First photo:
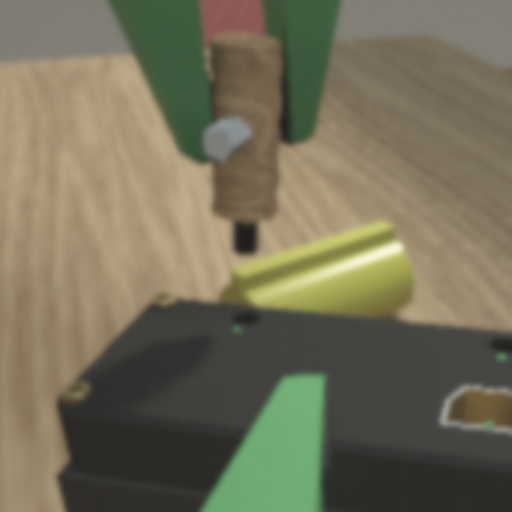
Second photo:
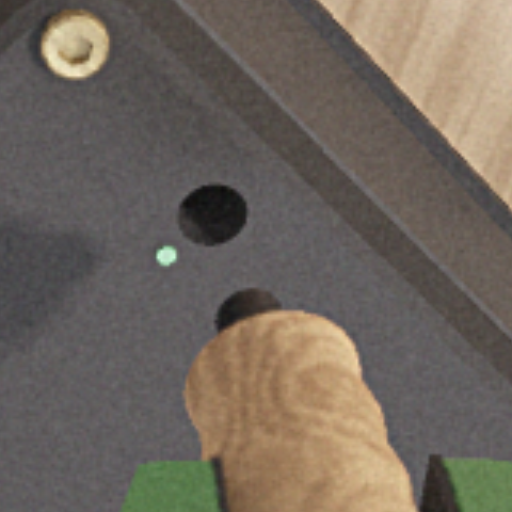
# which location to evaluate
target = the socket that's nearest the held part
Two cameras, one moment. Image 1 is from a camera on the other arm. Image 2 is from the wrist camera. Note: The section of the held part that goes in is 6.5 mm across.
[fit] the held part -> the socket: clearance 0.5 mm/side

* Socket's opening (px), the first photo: (246, 318)
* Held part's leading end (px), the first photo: (245, 251)
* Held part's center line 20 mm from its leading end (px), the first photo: (245, 170)
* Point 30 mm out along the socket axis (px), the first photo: (235, 206)
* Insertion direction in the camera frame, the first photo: [0.00, 0.84, 0.53]
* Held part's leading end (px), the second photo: (247, 315)
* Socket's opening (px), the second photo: (212, 215)
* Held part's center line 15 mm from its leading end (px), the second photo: (282, 415)
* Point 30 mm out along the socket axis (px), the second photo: (249, 389)
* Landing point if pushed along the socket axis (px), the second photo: (225, 215)
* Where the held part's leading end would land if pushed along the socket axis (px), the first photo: (251, 317)
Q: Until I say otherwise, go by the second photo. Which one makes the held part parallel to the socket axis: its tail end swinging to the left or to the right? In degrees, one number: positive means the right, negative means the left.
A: -4
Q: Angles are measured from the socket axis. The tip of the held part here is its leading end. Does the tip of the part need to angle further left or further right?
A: Further right
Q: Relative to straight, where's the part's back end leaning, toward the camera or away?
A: It's leaning away from the camera.
